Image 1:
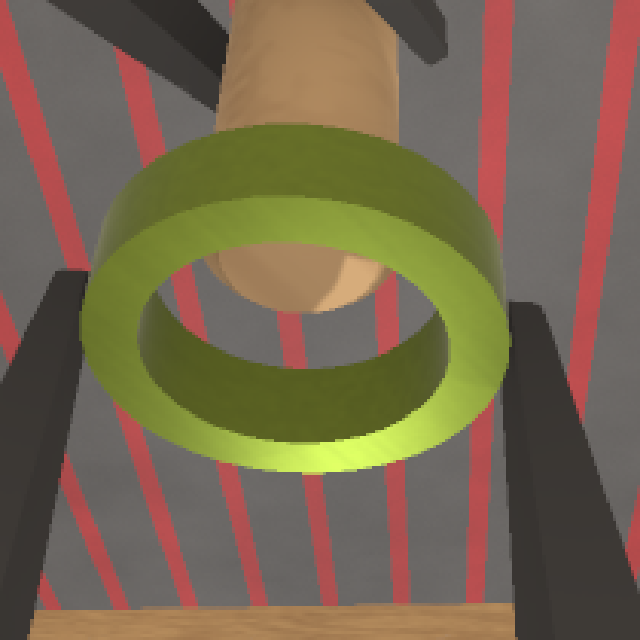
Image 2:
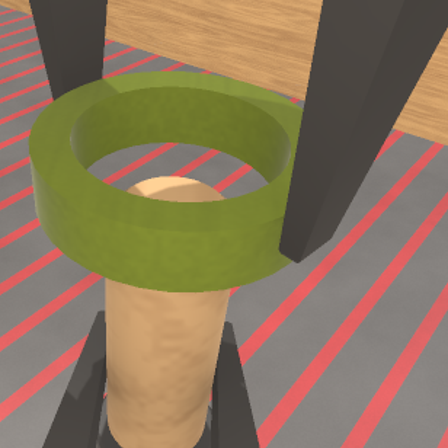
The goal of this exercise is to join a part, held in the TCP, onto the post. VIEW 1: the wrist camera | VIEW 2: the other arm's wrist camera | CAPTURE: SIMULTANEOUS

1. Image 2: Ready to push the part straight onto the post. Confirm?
Yes. It's lined up and straight, so push it straight on.
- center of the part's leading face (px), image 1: x=297, y=275
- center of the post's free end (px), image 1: x=298, y=260
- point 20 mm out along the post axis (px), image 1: x=285, y=450
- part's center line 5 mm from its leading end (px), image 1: x=294, y=319
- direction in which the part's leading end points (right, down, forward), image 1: [0.08, -0.70, 0.71]
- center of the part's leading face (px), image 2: x=174, y=195
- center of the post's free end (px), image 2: x=174, y=207
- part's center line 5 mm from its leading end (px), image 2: x=177, y=161
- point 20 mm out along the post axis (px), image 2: x=187, y=54
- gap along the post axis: 1.8 mm
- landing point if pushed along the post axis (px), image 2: x=174, y=207
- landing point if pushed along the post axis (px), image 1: x=298, y=260
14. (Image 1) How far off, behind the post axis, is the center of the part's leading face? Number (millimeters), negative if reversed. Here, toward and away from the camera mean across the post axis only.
0.0
